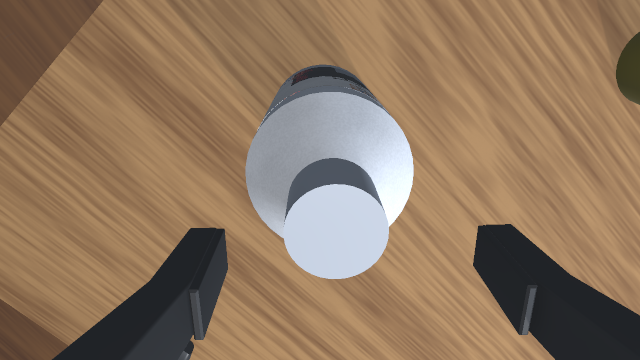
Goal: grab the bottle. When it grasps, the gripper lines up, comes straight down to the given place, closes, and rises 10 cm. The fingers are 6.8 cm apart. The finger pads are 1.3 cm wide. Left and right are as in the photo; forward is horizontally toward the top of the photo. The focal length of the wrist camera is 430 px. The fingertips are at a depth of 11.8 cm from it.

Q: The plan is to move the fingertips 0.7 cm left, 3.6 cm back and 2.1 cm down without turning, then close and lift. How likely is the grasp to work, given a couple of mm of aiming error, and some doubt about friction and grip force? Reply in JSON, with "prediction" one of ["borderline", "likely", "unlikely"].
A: {"prediction": "unlikely"}
